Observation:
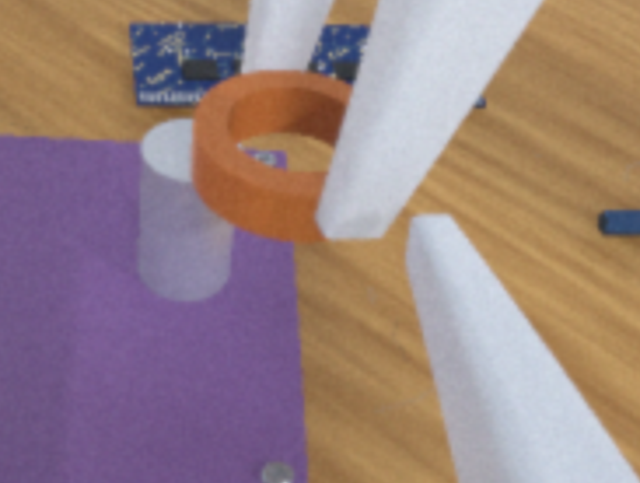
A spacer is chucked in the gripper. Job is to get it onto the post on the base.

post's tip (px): x=192, y=148
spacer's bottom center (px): x=290, y=174
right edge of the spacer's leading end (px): x=388, y=186
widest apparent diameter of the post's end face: 101 px
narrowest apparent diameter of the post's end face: 62 px
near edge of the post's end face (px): x=186, y=181
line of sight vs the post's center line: 52 degrees
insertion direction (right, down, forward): [-0.06, 0.72, 0.69]
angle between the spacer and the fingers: 9 degrees
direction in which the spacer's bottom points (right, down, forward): [-0.06, 0.72, 0.69]
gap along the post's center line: 4.6 mm
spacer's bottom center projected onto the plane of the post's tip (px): x=286, y=194

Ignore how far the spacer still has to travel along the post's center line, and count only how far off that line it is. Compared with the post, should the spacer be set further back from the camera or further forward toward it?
Further back

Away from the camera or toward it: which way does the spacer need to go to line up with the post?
away
